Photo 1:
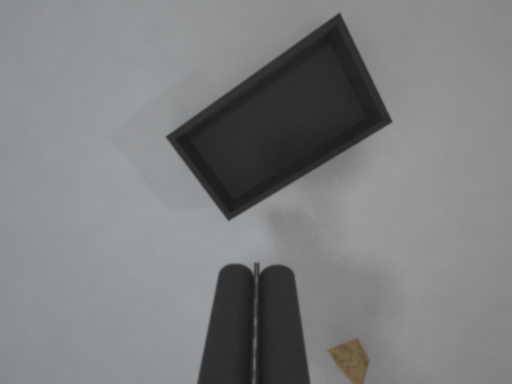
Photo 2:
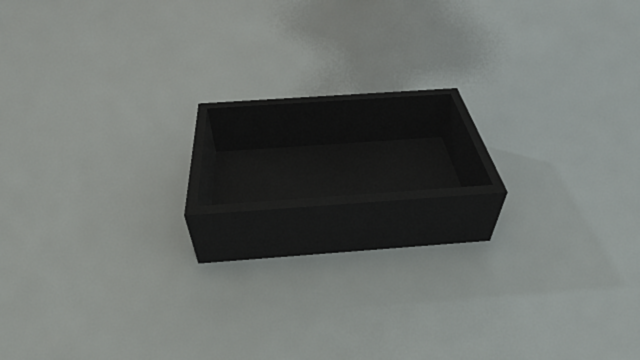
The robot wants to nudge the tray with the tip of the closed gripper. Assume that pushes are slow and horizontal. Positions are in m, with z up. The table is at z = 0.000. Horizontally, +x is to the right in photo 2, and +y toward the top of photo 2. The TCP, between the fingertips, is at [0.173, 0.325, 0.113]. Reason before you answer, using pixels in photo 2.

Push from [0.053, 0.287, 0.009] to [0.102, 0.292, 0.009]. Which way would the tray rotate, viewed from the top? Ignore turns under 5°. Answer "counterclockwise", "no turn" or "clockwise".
Center of mass: [337, 175]
Path: [110, 194] to [233, 185]
The line of the push goes through the center of mass.
That leaves almost no lever to turn it.
Answer: no turn
